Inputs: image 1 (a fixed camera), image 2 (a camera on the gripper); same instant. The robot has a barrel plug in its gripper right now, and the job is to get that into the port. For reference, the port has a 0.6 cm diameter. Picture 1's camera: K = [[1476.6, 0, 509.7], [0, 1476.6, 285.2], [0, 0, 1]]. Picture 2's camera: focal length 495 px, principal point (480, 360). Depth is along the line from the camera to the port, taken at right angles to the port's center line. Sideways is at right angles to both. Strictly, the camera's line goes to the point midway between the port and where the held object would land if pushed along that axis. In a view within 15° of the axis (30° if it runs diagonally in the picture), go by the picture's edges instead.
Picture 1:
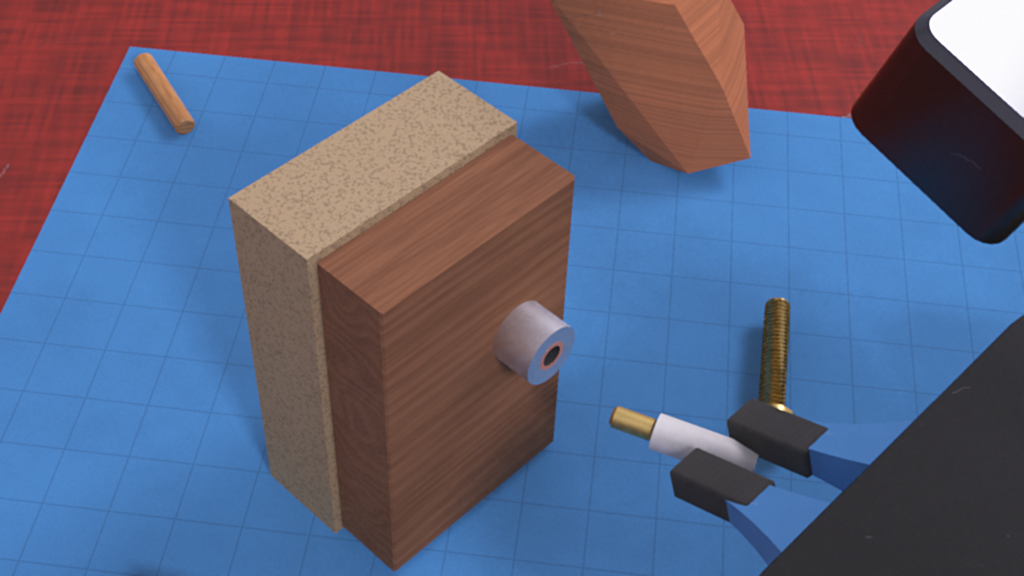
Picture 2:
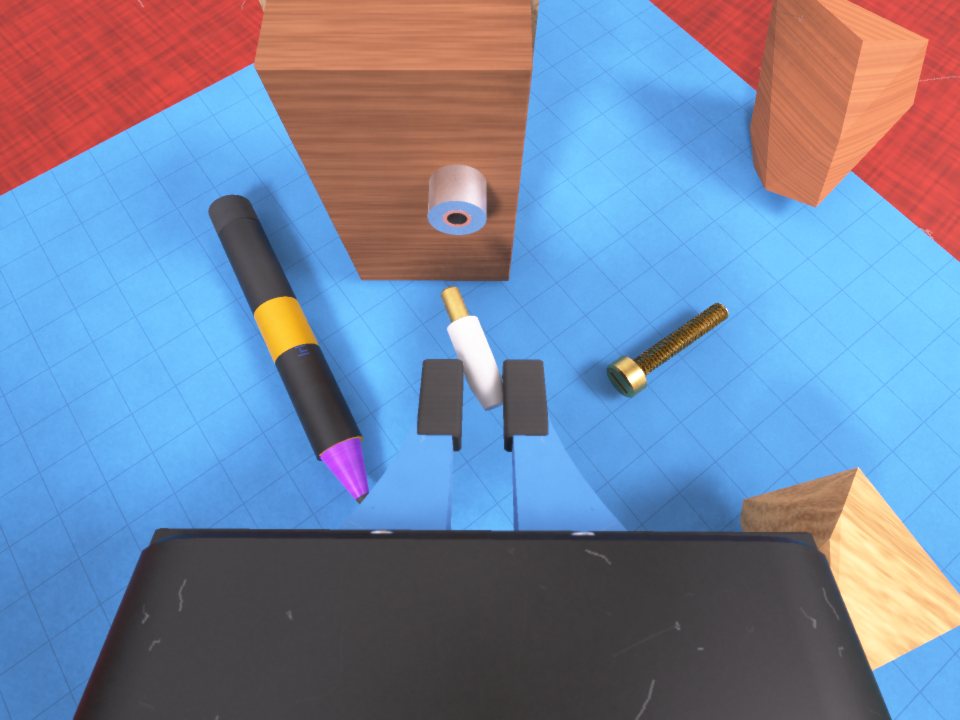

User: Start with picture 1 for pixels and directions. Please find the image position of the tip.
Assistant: (611, 415)
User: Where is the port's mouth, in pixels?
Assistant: (551, 355)
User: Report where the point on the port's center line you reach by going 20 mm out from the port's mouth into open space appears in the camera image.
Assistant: (612, 401)
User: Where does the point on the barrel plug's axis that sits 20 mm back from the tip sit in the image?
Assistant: (691, 444)
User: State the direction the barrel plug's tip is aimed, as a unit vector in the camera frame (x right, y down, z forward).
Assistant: [-0.92, -0.32, 0.23]
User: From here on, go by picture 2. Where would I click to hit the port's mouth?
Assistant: (457, 218)
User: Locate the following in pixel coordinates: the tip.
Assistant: (448, 289)
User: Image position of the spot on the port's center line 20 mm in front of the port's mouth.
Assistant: (455, 280)
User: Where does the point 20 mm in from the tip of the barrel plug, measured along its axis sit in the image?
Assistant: (474, 353)
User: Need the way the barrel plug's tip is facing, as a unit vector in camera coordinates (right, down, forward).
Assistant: [-0.36, -0.89, 0.27]
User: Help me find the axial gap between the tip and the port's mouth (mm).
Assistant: 21.8
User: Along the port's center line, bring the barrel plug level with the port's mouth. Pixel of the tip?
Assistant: (450, 222)
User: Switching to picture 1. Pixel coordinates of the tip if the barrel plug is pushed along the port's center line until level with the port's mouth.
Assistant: (545, 365)
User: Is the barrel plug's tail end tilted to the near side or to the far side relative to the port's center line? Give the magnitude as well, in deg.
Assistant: 13° to the far side
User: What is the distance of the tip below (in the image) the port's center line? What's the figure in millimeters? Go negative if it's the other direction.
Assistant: 2.8
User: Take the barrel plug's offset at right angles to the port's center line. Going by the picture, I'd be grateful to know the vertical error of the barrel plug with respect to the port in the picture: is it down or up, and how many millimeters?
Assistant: Down, 2.8 mm
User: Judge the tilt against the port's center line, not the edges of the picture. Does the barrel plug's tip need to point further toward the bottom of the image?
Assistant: No
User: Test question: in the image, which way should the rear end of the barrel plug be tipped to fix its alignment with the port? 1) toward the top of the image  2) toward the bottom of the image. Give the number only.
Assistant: 2
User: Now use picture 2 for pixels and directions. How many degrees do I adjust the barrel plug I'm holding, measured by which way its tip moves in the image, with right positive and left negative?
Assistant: 21°
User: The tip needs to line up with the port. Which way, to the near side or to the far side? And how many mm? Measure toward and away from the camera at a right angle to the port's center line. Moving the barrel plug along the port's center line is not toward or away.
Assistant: 2.2 mm to the near side
